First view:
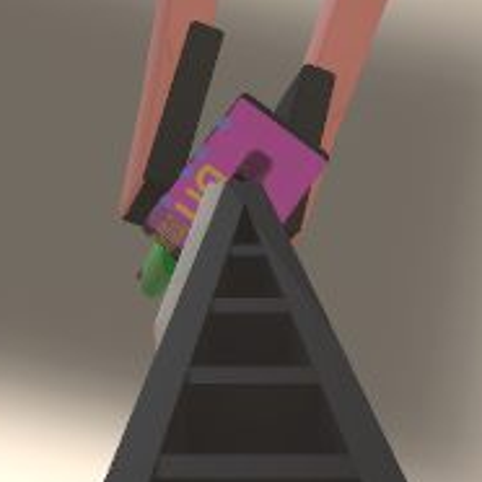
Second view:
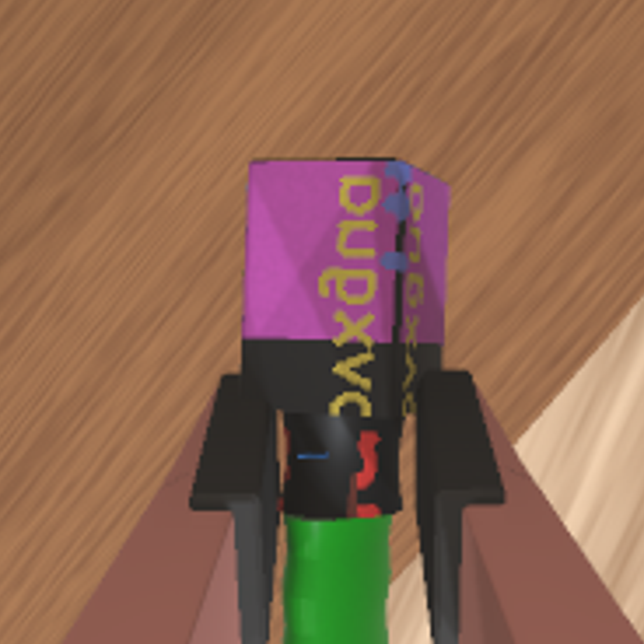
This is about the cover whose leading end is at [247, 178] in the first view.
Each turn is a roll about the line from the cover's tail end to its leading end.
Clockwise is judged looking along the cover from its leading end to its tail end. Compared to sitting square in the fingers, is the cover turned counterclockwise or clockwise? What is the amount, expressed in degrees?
18° clockwise
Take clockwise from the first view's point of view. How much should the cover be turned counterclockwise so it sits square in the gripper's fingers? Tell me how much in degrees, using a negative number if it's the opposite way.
18
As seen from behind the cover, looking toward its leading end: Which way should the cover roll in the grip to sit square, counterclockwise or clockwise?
Clockwise
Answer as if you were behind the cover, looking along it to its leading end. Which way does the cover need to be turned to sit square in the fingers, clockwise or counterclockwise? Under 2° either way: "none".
Clockwise
